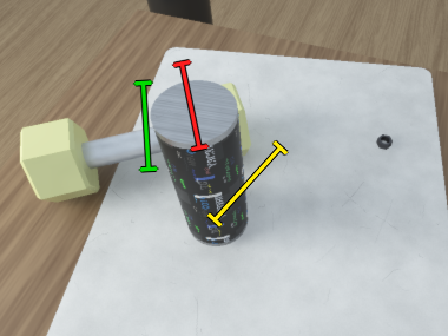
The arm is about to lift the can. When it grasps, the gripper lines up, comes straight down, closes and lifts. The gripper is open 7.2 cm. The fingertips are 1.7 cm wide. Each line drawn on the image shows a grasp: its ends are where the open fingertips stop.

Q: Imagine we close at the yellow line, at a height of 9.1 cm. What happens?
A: The fingers miss it, and close on air.
